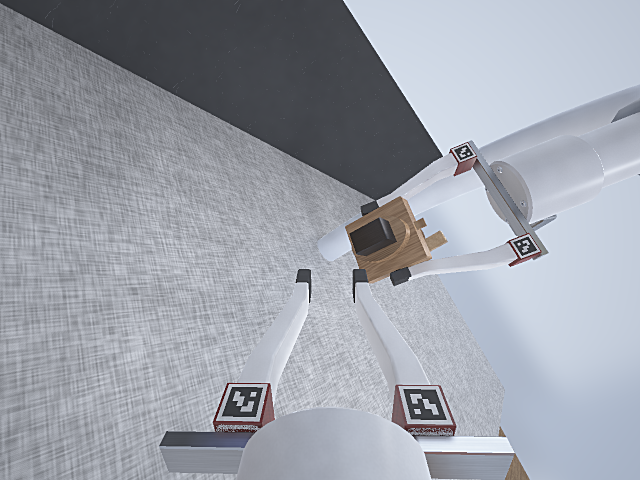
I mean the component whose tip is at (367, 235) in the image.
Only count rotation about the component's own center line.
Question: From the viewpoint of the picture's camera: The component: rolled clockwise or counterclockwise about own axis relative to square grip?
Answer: Clockwise
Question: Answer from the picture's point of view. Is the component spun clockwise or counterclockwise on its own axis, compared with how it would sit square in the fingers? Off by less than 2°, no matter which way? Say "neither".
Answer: Clockwise
